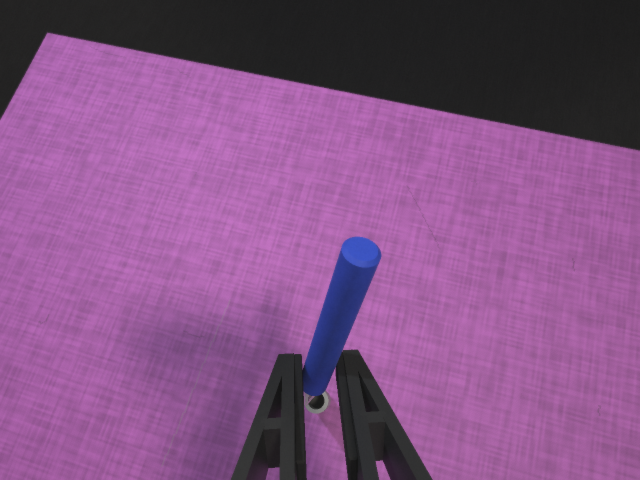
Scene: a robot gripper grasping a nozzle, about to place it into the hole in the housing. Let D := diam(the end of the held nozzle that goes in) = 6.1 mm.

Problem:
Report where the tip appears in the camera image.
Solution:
[305, 403]
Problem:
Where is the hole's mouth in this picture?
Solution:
[316, 400]
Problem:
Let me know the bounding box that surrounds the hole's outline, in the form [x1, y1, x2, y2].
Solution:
[307, 391, 324, 409]
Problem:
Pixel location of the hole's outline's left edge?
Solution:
[307, 400]
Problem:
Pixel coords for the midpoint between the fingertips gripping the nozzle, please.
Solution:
[318, 363]
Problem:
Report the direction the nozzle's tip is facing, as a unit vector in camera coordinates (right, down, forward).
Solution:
[-0.17, 0.67, 0.73]
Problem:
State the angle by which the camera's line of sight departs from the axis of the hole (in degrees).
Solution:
4°
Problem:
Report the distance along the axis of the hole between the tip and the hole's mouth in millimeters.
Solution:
Hard to tell when looking along the axis: probably 27 to 49 mm. A look from the side would help.
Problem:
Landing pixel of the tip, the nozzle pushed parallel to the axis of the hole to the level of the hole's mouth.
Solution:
[314, 402]
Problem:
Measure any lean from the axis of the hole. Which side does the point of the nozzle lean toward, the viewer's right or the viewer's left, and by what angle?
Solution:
The viewer's left, 13°
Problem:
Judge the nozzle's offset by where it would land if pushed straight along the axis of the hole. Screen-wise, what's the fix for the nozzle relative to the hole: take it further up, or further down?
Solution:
Take it further up on the screen.
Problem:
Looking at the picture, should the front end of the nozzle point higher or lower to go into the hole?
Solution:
higher
